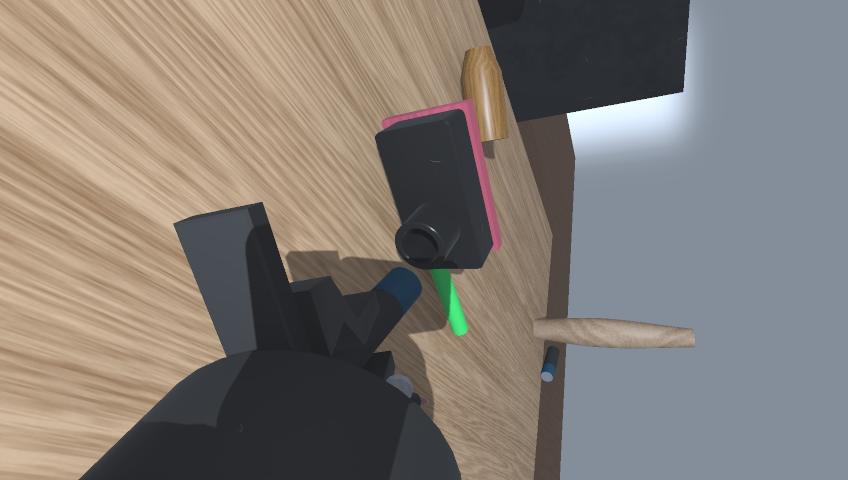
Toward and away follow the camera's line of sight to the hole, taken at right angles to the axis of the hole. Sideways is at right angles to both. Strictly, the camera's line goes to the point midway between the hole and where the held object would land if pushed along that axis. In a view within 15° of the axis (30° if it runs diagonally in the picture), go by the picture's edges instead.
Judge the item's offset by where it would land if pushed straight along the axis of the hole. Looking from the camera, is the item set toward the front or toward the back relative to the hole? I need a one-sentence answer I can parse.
It is set toward the back.
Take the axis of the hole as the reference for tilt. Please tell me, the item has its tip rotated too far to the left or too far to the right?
Too far to the right.
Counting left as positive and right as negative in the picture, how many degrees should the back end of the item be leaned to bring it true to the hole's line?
-4°
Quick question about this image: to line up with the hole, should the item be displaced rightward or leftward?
It should be displaced leftward.
